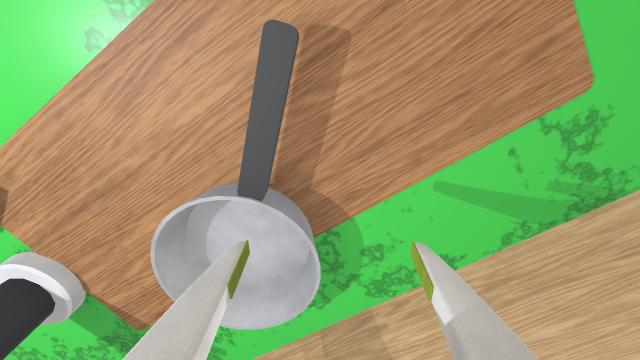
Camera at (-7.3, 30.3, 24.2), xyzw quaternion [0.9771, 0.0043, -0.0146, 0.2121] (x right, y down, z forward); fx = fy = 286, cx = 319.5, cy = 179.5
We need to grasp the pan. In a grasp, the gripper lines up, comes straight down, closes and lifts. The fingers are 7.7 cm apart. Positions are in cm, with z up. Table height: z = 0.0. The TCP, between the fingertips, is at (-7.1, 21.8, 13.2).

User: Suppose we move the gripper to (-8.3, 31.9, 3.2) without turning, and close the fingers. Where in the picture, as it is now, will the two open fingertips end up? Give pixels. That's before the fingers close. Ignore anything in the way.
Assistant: (255, 23) and (374, 21)

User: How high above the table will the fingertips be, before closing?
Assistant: 3.2 cm

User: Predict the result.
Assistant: A finger catches its edge, and pushes it aside.
